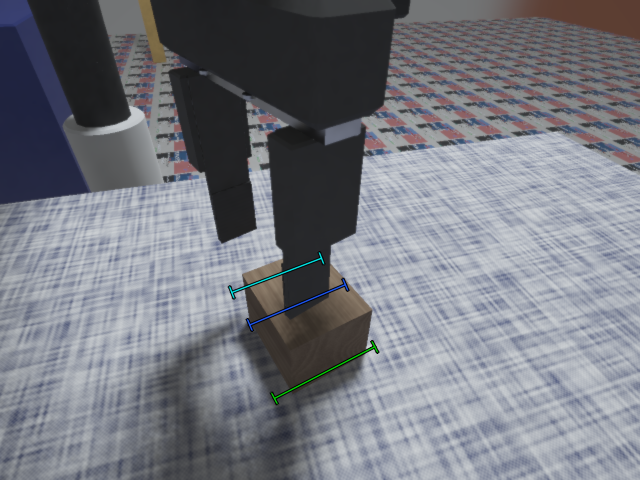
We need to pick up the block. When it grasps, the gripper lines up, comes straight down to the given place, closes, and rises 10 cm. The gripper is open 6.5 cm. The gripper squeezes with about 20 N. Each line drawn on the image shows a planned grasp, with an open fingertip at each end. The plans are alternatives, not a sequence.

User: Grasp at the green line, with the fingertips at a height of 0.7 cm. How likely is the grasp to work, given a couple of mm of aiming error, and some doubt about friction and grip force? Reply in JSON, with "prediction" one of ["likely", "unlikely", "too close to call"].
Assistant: {"prediction": "likely"}

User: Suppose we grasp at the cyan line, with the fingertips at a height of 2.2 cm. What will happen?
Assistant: It's held firmly, and lifts cleanly.
